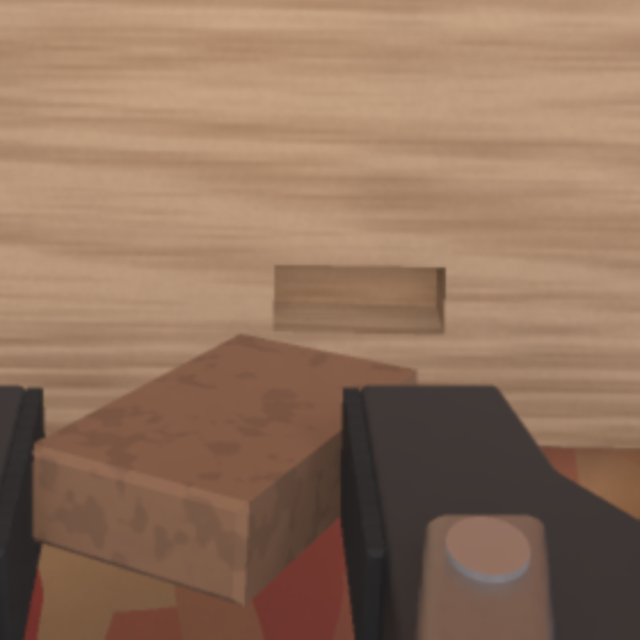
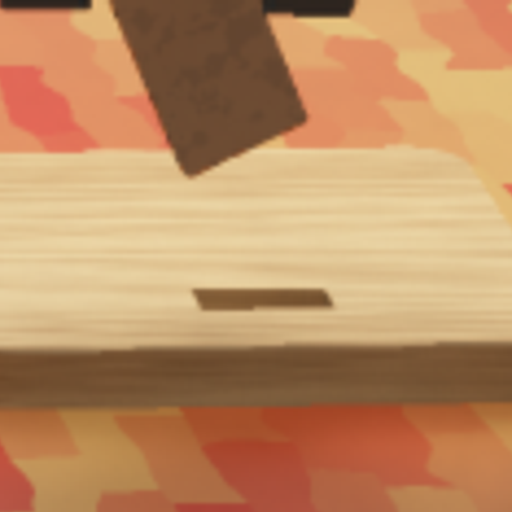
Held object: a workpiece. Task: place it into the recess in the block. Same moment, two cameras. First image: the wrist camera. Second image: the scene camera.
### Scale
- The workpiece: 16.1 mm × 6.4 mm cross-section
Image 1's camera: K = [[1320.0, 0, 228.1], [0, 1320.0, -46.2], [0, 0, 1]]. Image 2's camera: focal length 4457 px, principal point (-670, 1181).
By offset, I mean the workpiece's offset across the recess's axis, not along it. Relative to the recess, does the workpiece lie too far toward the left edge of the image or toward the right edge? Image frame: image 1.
It lies too far toward the left edge.
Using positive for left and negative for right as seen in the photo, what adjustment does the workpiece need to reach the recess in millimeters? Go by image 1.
-3.8 mm
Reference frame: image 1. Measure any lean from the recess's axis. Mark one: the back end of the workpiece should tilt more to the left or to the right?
right
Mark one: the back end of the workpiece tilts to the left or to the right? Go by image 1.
left
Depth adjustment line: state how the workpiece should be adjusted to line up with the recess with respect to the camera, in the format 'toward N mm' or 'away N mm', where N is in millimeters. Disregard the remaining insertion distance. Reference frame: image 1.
away 1.5 mm
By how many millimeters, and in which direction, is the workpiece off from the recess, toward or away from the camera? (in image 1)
1.5 mm toward the camera
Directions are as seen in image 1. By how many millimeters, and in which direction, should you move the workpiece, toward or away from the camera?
1.5 mm away from the camera
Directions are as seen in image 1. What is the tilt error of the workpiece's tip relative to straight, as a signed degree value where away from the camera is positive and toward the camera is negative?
+14°
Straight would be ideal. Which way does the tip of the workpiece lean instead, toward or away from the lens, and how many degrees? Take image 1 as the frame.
Away from the lens, 14°
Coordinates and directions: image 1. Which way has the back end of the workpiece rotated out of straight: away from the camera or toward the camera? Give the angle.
Toward the camera, 14°
